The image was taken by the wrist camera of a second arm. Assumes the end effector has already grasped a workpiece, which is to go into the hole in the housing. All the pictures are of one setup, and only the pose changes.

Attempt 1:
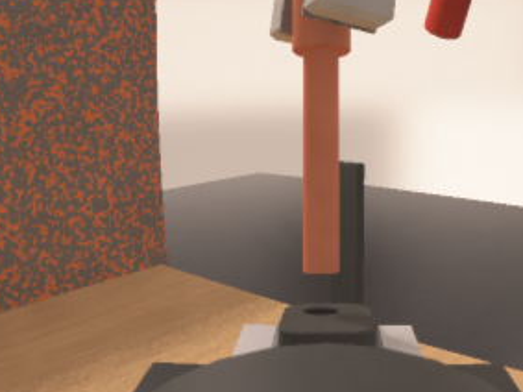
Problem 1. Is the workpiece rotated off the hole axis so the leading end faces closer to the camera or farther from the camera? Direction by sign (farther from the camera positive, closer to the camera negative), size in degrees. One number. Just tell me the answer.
0
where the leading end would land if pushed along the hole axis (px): (320, 311)

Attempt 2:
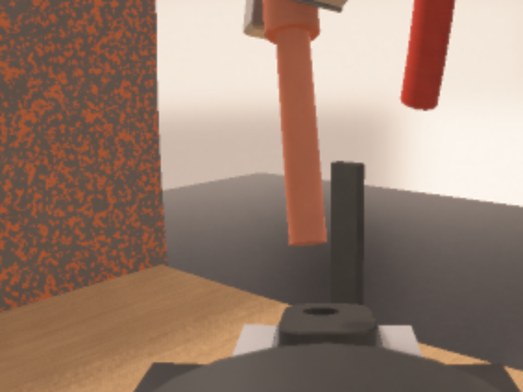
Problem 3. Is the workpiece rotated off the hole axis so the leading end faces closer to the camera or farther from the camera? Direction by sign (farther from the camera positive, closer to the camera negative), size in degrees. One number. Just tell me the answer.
-10
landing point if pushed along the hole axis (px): (308, 314)

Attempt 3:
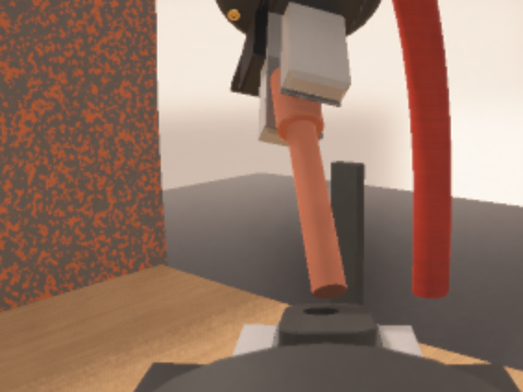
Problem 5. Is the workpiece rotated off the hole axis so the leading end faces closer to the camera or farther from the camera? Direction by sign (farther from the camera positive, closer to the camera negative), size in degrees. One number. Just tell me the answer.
-33
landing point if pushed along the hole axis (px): (329, 307)

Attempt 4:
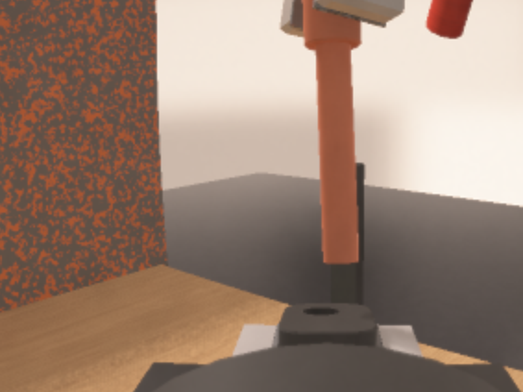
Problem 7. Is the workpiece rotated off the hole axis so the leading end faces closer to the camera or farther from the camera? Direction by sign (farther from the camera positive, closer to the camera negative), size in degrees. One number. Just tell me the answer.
1
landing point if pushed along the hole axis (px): (340, 309)

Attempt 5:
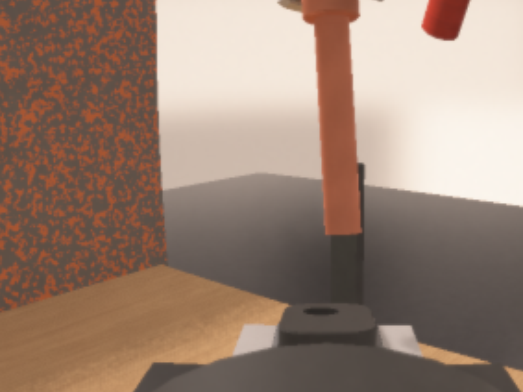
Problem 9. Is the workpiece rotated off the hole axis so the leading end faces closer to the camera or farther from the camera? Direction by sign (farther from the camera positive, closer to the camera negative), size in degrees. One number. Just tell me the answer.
1
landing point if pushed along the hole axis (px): (342, 309)

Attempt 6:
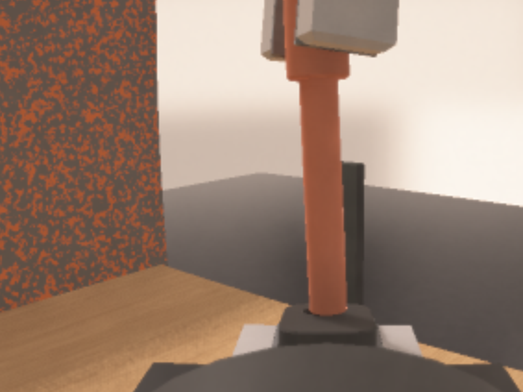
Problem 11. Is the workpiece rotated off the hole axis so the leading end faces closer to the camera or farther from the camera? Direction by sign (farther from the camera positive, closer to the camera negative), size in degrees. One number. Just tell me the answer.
6
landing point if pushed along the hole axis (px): (328, 315)

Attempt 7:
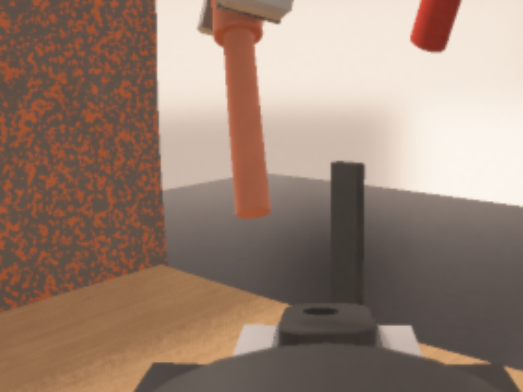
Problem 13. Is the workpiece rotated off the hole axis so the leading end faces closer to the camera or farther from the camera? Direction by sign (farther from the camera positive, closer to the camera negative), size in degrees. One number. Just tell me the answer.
-20
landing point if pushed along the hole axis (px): (254, 307)

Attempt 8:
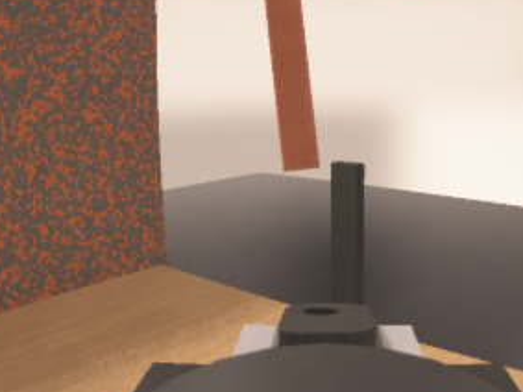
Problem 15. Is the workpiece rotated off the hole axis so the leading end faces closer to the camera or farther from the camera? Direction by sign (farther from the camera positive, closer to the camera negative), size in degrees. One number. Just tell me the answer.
3
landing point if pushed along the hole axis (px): (301, 313)
